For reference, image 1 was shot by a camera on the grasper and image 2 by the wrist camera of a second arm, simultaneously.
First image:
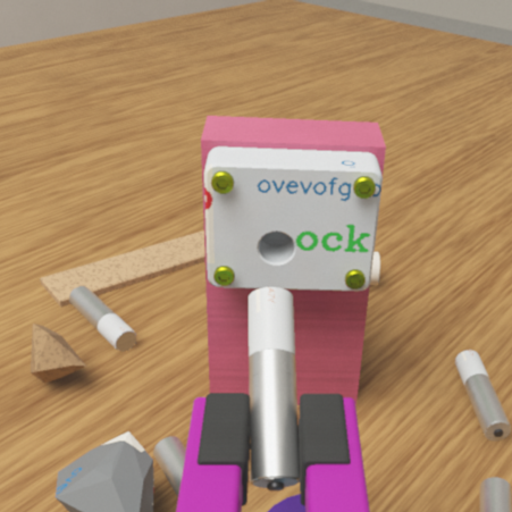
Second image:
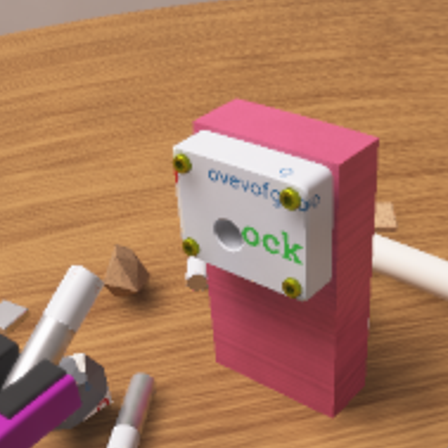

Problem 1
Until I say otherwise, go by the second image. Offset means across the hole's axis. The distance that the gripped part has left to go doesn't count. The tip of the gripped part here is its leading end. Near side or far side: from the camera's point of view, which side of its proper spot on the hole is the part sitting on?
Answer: Near side
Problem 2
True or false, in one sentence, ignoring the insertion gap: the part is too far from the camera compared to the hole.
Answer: False, it is not too far from the camera.
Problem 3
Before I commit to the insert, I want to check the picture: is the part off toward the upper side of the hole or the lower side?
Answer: It's off toward the upper side in the picture.
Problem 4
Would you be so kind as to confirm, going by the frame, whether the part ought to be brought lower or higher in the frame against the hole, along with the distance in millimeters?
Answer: Lower, 14.5 mm
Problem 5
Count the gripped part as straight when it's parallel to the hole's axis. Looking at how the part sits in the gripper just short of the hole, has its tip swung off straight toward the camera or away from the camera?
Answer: Its tip has swung 19° toward the camera.
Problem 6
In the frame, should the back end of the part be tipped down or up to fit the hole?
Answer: up
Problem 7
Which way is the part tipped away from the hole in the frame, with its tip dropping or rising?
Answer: rising
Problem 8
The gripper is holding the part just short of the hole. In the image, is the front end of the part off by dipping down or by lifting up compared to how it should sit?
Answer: up
